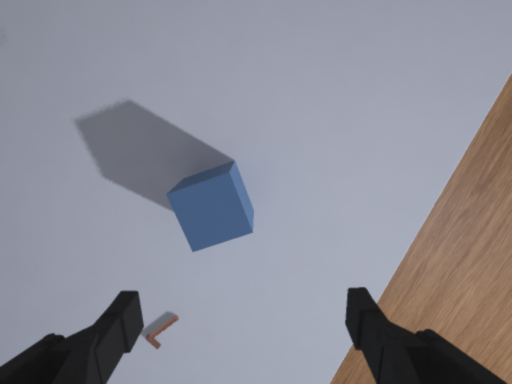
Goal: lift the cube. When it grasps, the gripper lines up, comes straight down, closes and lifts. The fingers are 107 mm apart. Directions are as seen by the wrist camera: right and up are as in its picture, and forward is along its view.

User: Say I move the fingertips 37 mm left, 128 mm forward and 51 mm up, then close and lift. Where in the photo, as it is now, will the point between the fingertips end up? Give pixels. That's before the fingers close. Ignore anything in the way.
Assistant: (210, 202)

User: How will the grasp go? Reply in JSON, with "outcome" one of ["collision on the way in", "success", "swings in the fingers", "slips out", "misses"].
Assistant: {"outcome": "success"}

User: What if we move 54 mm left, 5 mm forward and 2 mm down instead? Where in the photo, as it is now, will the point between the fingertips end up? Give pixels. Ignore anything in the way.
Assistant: (143, 307)

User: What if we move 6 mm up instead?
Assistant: (243, 295)

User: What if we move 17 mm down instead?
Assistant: (243, 340)

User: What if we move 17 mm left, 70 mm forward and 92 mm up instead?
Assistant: (225, 151)

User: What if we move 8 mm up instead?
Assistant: (243, 293)

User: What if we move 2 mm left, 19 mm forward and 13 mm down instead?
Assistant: (241, 317)

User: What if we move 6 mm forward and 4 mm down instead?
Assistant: (244, 311)

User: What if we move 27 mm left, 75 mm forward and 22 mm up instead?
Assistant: (213, 241)
